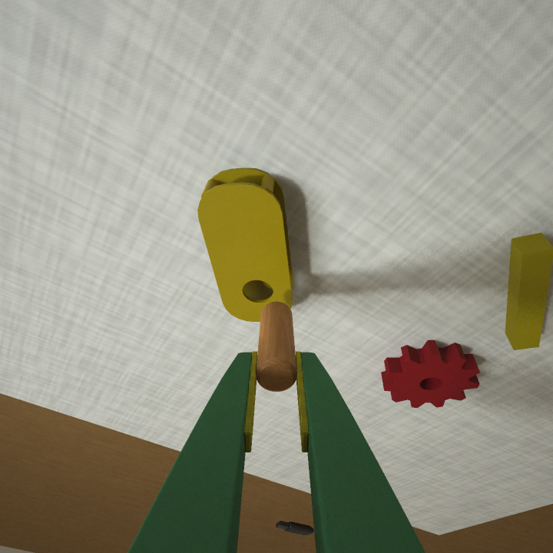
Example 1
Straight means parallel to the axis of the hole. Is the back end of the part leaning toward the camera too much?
Yes
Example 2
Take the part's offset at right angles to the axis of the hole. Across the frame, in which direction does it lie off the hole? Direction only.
right
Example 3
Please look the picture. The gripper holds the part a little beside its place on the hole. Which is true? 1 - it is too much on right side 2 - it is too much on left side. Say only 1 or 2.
1
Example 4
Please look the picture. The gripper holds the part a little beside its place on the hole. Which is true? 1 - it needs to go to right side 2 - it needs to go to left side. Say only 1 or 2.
2
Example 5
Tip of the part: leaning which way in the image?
Left
